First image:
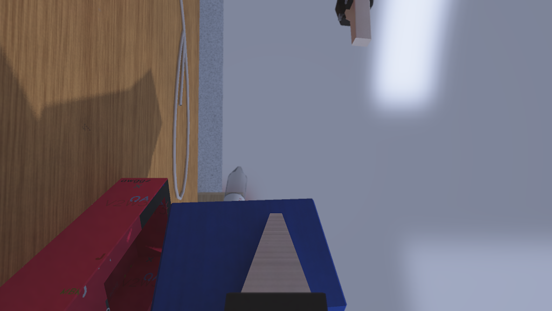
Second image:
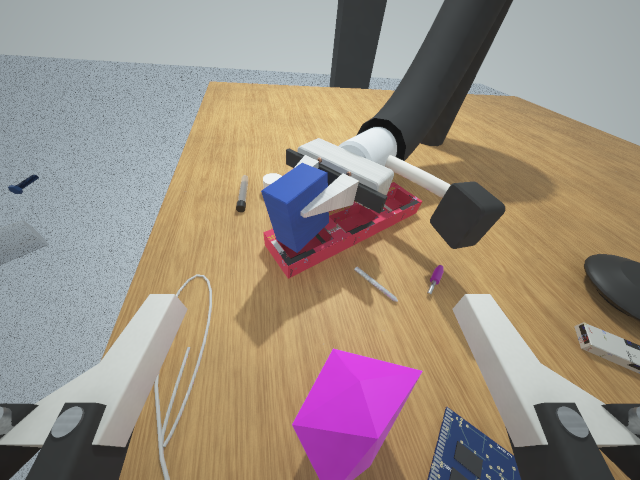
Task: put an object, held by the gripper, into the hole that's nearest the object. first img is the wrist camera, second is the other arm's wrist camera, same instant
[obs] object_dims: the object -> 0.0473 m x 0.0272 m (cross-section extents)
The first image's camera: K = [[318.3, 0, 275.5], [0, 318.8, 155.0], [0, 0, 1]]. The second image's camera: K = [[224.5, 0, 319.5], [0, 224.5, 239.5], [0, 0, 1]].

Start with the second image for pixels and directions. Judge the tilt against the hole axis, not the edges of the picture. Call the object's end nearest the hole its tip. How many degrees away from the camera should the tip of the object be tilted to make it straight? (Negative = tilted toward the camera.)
-3°

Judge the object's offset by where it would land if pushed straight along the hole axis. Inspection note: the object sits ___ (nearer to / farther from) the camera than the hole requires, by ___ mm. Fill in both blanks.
Farther from, 3.4 mm

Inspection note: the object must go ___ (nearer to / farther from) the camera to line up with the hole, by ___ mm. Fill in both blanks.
Nearer to, 3.4 mm

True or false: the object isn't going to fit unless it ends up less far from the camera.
True

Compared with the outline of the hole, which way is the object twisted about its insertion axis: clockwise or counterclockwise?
It's twisted counterclockwise.

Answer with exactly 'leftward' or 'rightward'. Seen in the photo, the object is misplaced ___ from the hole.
leftward

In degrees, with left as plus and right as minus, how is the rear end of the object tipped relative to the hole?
+8°

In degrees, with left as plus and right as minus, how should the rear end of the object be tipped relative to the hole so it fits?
-8°
